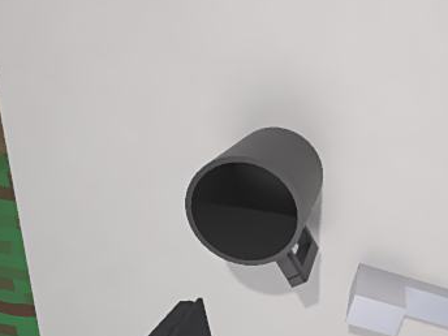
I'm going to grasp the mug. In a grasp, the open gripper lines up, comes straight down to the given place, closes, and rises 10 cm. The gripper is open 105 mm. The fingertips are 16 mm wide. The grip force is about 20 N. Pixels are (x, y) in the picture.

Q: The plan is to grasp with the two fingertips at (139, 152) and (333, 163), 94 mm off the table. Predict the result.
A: The fingers miss it, and close on air.
